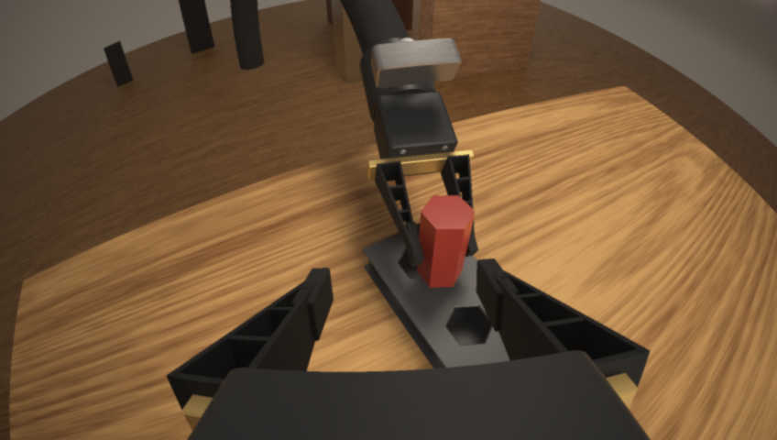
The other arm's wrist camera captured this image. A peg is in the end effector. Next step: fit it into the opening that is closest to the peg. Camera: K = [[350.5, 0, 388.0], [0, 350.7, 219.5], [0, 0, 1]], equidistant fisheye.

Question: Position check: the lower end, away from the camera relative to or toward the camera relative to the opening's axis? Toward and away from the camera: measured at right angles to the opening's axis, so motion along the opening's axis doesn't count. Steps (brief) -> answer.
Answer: Lower end at [439, 270], opening at [419, 261]
Gap along the axis ≈ 7.0 mm
Pushed straight in, it lands at [438, 275]
Its miss has a component of 10.5 px toward the camera
Scale that way ≈ 1.0 px/mm
Offset = 10.5 / 1.0 = 10.5 mm
Answer: Toward
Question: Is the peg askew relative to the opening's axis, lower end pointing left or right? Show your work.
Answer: Lower end at [439, 270]
50 mm back along its center line: [445, 227]
If it were straight, that would be at [448, 229]
The difference has a component of 2.7 px left
At about 1.45 px/mm, that's 2.7 / 1.45 = 1.9 mm
Its top leans asin(1.9 / 50) = 2° that way, so its lower end points right
Answer: Right
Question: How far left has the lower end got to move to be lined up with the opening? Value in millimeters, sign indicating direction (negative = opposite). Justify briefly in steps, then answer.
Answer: Lower end at [439, 270], opening at [419, 261]
Gap along the axis ≈ 7.0 mm
Pushed straight in, it lands at [438, 275]
Its miss has a component of 20.9 px right
Scale that way ≈ 1.21 px/mm
Offset = 20.9 / 1.21 = 17.3 mm
Answer: 17.3
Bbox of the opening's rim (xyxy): [399, 246, 440, 277]
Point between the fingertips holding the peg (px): [445, 258]
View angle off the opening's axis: 36°
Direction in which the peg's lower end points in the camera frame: [0.02, 0.70, 0.72]
